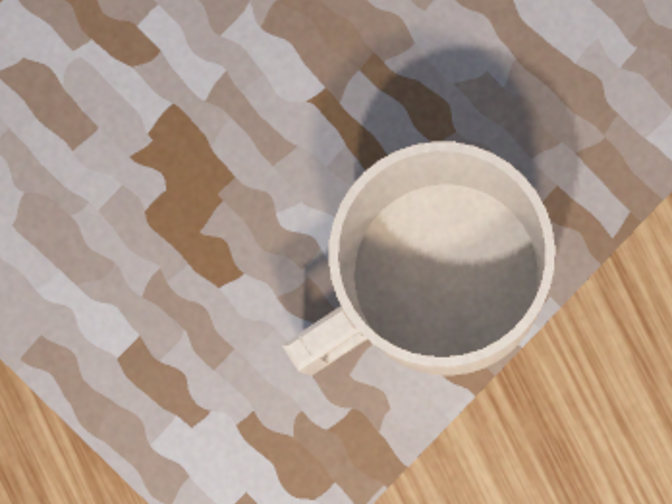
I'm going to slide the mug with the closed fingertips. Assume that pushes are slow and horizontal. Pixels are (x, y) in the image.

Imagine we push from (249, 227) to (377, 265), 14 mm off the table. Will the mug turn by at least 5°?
No
